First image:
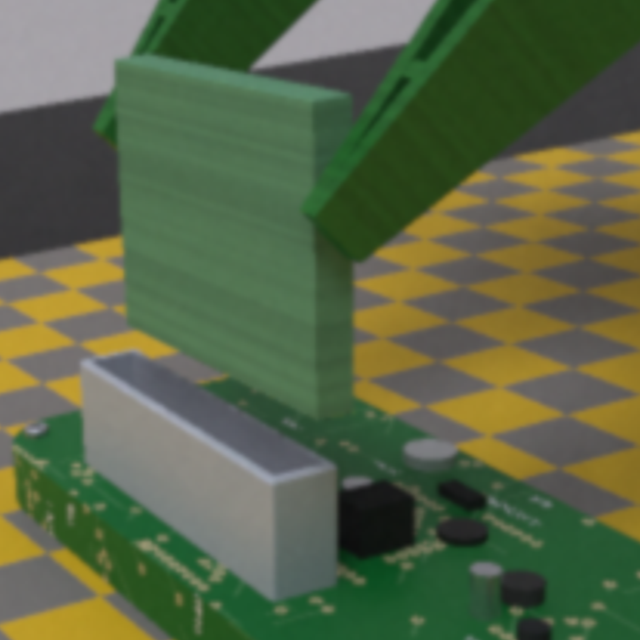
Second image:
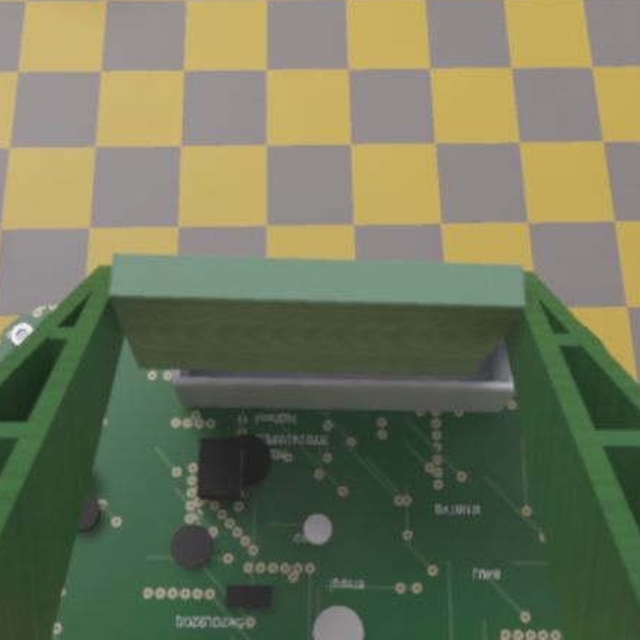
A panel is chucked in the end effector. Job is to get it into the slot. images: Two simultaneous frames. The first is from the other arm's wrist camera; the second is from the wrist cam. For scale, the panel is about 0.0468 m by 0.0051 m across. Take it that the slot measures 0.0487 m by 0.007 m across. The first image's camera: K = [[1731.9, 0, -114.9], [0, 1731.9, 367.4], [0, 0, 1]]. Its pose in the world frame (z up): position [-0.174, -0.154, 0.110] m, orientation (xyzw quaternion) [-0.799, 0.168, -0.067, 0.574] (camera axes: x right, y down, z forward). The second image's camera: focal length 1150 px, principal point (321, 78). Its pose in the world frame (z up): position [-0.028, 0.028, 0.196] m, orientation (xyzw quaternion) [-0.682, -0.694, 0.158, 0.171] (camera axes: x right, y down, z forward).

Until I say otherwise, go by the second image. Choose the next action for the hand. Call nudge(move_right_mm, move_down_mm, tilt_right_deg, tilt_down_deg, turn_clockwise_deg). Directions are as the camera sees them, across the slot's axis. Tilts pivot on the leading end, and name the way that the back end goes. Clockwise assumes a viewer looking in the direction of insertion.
nudge(5.9, -1.6, -2, -1, 0)
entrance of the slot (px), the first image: (196, 407)
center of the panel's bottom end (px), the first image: (229, 365)
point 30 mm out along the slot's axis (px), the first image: (190, 186)
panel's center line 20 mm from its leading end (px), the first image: (225, 213)
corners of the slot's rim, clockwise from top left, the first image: (89, 360), (132, 351), (324, 463), (274, 476)
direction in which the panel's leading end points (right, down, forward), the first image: [0.09, 0.95, 0.30]
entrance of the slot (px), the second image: (345, 355)
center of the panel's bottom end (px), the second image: (306, 354)
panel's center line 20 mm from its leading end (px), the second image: (312, 318)
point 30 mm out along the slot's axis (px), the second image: (355, 298)
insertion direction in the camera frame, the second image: [-0.02, 0.45, 0.89]
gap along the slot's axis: 0.0073 m
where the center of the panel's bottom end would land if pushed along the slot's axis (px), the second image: (305, 366)
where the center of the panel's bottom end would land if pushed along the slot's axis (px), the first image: (231, 418)
